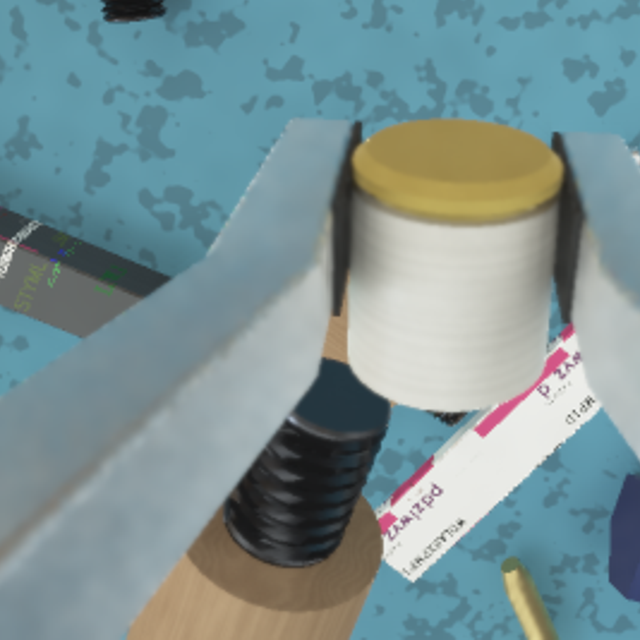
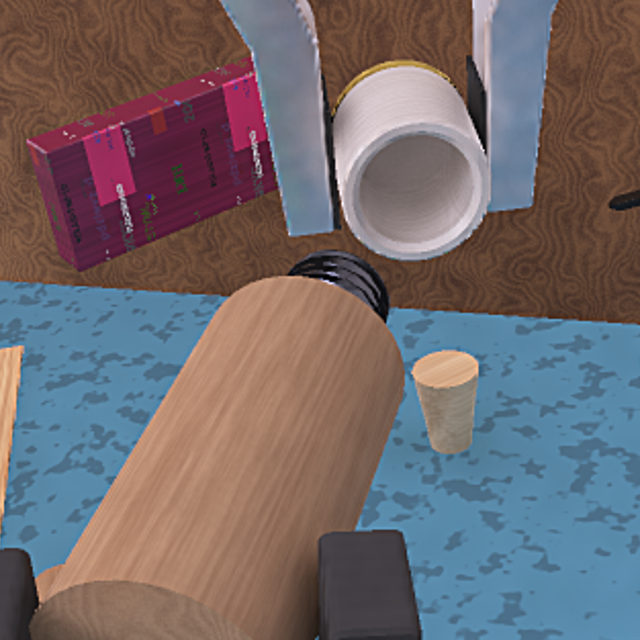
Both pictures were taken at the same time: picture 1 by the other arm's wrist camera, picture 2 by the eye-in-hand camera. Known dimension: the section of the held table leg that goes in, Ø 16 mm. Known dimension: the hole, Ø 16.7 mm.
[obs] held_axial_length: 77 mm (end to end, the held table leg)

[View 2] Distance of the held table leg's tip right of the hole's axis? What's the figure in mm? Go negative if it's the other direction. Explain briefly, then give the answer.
Leading end at [337, 298], hole at [417, 194]
Gap along the axis ≈ 11.4 mm
Pushed straight in, it lands at [330, 258]
Its miss has a component of 98.8 px left
Scale that way ≈ 6.89 px/mm
Offset = 98.8 / 6.89 = 14.3 mm
Answer: -14.3
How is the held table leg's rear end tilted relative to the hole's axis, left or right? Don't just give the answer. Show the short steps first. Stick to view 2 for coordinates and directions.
Leading end at [337, 298]
50 mm back along its center line: [234, 514]
If it were straight, that would be at [374, 527]
The difference has a component of 133.2 px left
At about 8.93 px/mm, that's 133.2 / 8.93 = 14.9 mm
Its rear end leans asin(14.9 / 50) = 17° that way, so its leading end points right
Answer: Left
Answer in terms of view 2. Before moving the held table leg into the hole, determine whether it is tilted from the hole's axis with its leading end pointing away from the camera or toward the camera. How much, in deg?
Away, 5°
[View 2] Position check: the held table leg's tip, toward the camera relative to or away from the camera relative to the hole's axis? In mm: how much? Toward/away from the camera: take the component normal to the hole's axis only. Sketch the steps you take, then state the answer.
View 2: leading end at [337, 298], hole at [417, 194]
View 1: leading end at [333, 392], hole at [447, 352]
Let g be the gap along the axis, d the offset away from view 2's camera, and s the offset to the right in view 2
s ≈ -14.3 mm
In view 2 it looks 10.0 mm out along the axis: 0.45 g + 0.89 d + 0.08 s = 10.0
In view 1 it looks 5.3 mm out along the axis: 0.84 g - 0.53 d + 0.05 s = 5.3
Solving: g = 11.4 mm, d = 6.7 mm
Answer: Away, 6.7 mm
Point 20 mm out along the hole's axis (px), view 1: [438, 504]
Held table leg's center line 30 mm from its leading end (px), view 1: [255, 592]
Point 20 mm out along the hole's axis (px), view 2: [437, 261]
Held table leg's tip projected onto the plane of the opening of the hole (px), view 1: [335, 308]
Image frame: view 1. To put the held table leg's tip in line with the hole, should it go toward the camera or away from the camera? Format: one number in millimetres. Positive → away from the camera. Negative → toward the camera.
-9.1
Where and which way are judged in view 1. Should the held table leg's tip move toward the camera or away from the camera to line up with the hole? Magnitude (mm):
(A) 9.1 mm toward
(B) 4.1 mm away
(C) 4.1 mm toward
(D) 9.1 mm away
A
